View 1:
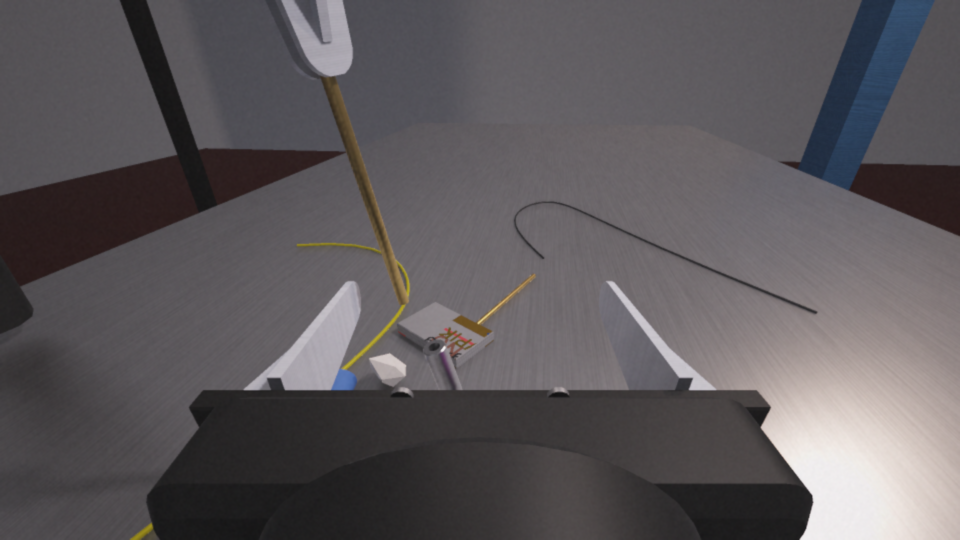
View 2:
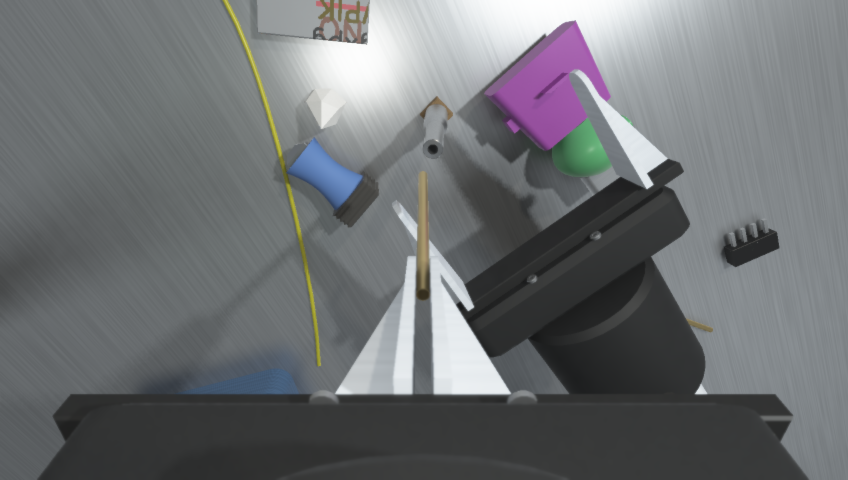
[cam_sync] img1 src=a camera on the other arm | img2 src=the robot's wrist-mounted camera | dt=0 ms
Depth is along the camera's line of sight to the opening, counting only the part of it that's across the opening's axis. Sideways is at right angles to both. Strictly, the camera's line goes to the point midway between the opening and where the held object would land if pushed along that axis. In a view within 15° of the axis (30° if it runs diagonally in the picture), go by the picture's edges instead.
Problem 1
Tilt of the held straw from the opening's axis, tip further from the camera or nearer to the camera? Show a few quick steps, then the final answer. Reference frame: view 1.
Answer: If it were straight, the held straw would be seen about 60° from end-on
It's seen about 58° from end-on
Its rear end leans 60 - 58 = 2° nearer to the camera, so its tip points further from the camera
=> Further
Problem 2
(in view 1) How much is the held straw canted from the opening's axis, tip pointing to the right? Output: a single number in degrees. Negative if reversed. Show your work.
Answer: Tip at x=403, y=301
50 mm back along its center line: x=361, y=177
If it were straight, that would be at x=353, y=178
The difference has a component of 8.2 px to the right
At about 3.16 px/mm, that's 8.2 / 3.16 = 2.6 mm
Its rear end leans asin(2.6 / 50) = 3° that way, so its tip points to the left
=> -3
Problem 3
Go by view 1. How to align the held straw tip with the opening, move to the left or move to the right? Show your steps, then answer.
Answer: Tip at x=403, y=301, opening at x=434, y=346
Gap along the axis ≈ 25.3 mm
Pushed straight in, it lands at x=423, y=349
Its miss has a component of 11.1 px to the left
Scale that way ≈ 2.42 px/mm
Offset = 11.1 / 2.42 = 4.6 mm
=> Right
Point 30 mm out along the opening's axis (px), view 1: x=411, y=288
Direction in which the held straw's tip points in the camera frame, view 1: [0.17, 0.85, 0.50]
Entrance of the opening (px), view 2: x=432, y=149
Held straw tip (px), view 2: x=423, y=175
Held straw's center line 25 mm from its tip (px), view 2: x=423, y=198
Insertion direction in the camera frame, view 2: [0.05, -0.50, 0.86]
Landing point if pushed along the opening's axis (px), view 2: x=425, y=155
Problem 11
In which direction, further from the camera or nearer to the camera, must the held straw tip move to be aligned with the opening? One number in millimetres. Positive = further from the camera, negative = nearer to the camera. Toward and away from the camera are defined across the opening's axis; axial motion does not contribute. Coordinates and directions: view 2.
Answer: -3.6
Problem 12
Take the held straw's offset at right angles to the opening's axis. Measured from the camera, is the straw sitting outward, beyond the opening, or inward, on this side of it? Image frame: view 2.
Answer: Outward
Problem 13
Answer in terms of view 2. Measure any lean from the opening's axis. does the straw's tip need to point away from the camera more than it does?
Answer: no
